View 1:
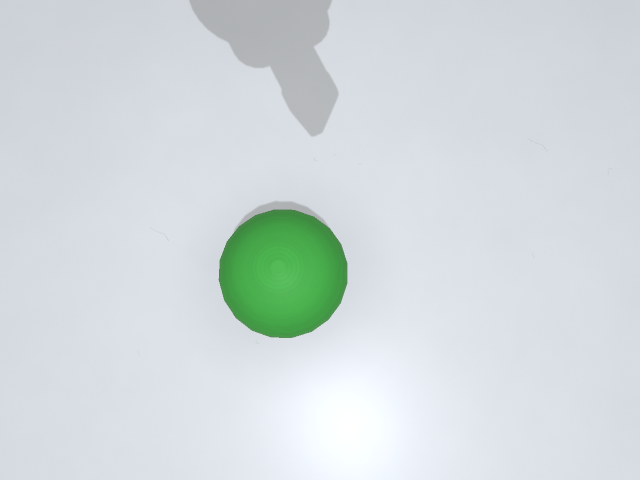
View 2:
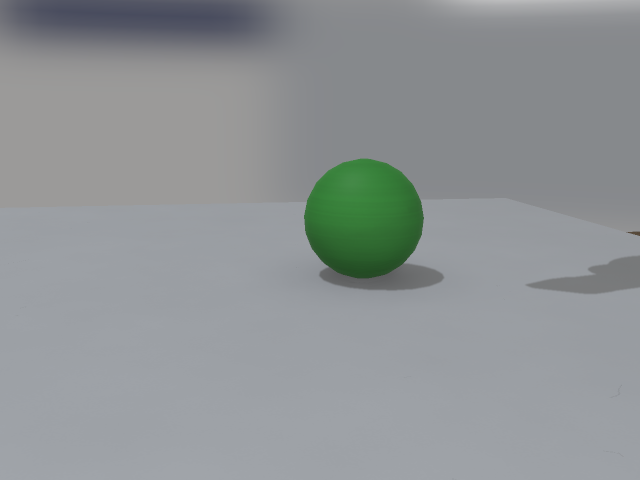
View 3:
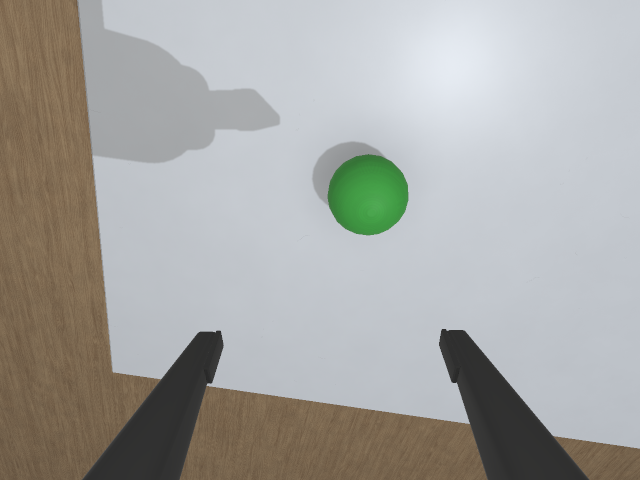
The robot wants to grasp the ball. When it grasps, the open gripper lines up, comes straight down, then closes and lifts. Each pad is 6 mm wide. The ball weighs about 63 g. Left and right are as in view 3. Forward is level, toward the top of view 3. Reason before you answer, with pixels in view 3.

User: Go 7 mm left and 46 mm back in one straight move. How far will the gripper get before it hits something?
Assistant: Path of the gripper's tip: [330, 337] to [309, 430]
Height above the table: 207 mm to 207 mm
Nothing is in the way.
Answer: All the way
